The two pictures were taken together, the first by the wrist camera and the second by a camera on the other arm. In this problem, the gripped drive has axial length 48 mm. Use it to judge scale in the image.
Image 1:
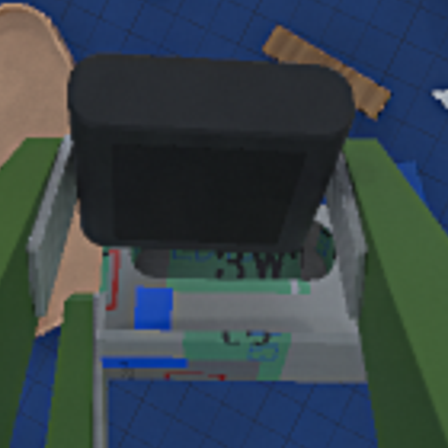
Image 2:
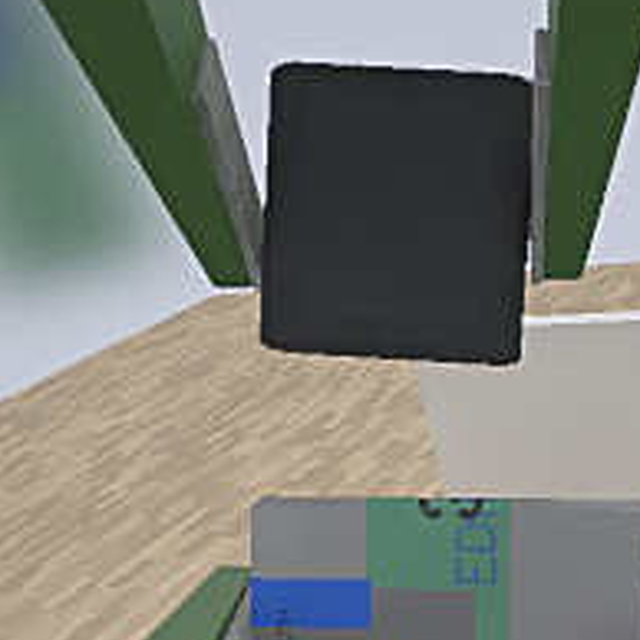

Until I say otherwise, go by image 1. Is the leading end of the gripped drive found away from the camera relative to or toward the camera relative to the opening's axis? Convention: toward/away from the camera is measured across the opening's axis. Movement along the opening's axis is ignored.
toward
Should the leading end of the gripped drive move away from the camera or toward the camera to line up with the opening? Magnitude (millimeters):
away, 5.8 mm
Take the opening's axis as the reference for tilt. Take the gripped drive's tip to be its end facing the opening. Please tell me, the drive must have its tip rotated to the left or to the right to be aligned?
To the right.
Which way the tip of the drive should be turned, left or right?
It should be turned to the right.
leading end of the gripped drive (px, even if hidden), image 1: (195, 219)
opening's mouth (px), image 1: (233, 248)
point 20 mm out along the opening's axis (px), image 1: (237, 210)
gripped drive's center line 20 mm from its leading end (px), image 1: (201, 173)
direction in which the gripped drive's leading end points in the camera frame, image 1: [-0.09, 0.49, 0.87]
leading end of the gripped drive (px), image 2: (390, 354)
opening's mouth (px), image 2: (440, 497)
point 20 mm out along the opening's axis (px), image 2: (441, 392)
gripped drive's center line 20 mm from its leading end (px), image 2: (396, 243)
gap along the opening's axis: 26.4 mm
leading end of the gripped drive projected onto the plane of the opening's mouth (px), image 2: (390, 497)
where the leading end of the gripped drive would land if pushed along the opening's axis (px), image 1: (194, 268)
